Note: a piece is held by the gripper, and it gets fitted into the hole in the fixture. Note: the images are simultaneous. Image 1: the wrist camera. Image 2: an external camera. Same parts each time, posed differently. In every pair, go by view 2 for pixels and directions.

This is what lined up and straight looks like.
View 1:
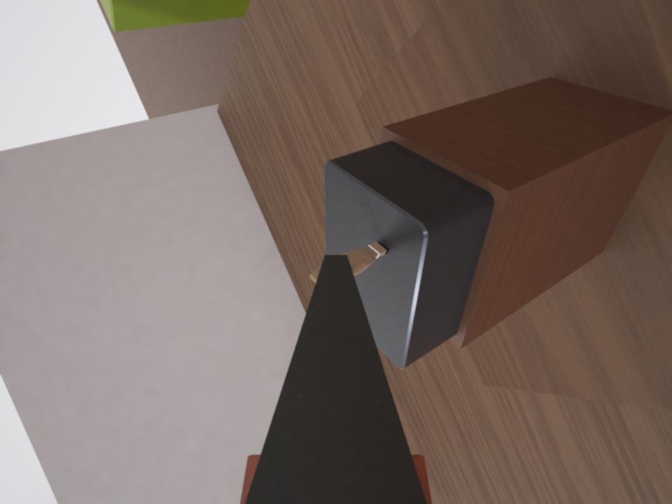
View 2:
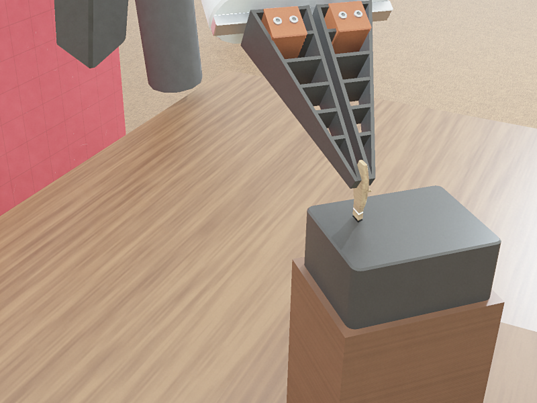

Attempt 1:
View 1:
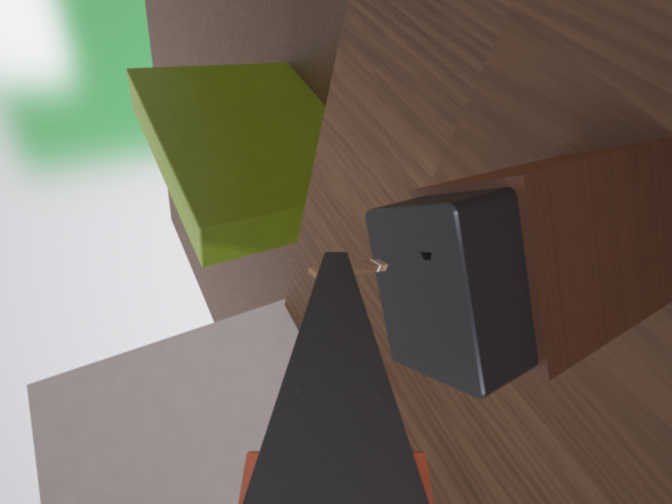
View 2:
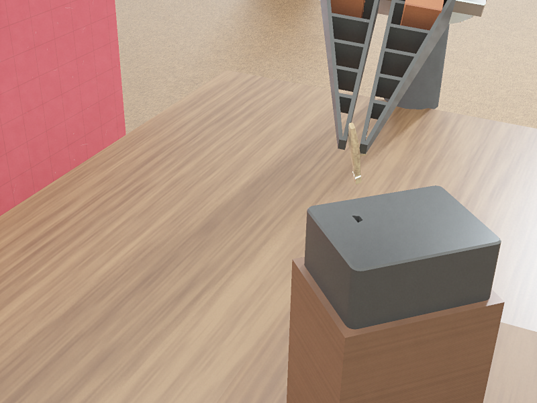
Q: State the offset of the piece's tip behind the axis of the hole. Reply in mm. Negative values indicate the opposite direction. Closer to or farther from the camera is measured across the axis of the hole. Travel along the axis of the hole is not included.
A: -0.9

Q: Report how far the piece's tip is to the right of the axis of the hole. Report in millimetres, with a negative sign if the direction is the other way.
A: -1.6

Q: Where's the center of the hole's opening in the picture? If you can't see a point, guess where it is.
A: (358, 218)

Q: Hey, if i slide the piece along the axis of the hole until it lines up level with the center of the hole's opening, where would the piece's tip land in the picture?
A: (354, 219)

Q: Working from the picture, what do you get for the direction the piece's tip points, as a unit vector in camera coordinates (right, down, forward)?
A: [0.15, 0.82, 0.55]

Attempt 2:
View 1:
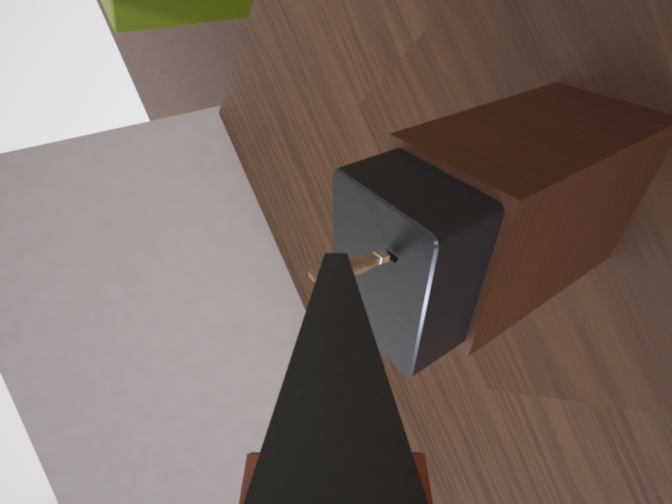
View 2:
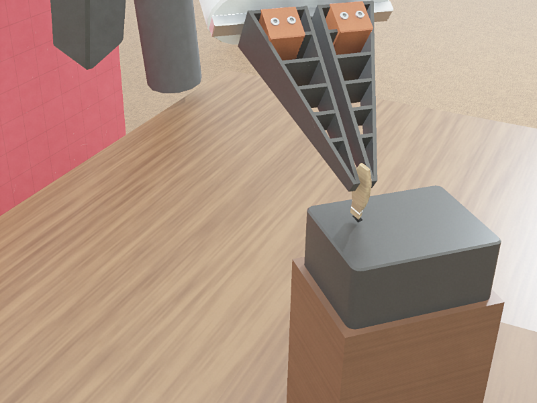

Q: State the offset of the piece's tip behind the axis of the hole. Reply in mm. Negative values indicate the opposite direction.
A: -1.0

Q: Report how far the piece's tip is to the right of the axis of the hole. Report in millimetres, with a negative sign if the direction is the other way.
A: -0.8

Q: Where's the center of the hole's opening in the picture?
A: (358, 218)

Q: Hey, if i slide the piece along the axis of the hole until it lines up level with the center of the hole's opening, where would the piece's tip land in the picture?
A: (356, 219)

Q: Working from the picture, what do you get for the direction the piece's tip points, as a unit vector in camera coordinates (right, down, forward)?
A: [-0.05, 0.76, 0.65]

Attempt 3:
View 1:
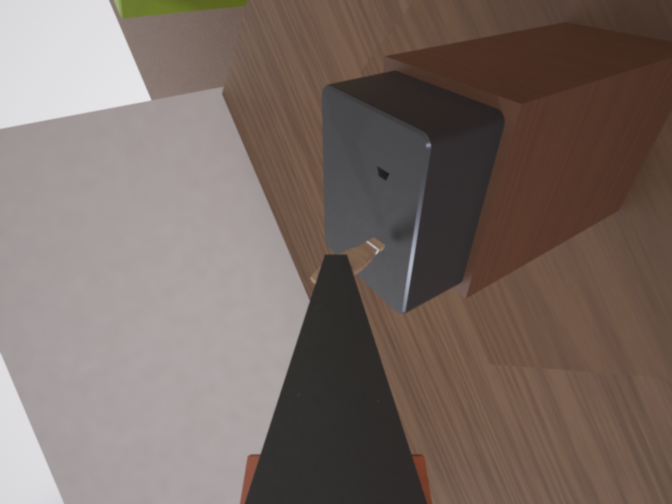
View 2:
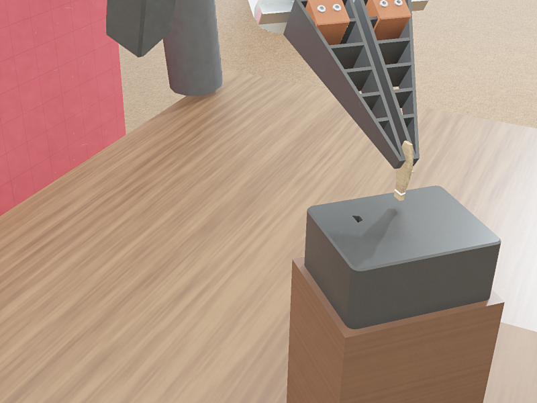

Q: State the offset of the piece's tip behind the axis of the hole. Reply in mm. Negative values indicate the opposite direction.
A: 16.5

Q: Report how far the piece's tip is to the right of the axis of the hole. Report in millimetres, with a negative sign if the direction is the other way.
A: 18.0

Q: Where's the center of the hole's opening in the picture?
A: (358, 218)

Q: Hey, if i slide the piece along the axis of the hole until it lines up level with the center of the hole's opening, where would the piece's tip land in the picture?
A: (398, 204)

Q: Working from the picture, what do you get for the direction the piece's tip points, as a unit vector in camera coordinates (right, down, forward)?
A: [-0.07, 0.91, 0.41]
